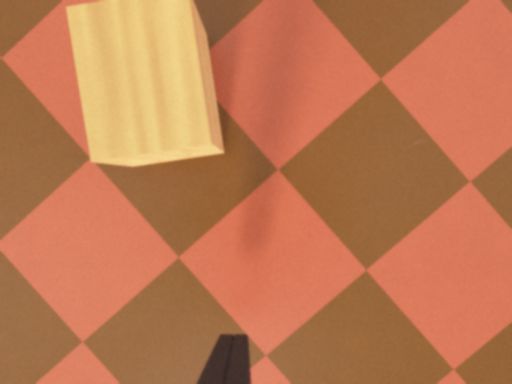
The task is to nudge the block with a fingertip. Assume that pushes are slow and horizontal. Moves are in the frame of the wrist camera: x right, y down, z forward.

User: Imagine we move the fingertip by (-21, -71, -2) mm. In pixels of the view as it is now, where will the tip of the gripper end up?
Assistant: (172, 135)

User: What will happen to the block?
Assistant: It slides along with almost no turn.

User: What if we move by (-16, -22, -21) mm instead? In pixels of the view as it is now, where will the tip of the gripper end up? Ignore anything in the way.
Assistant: (172, 303)
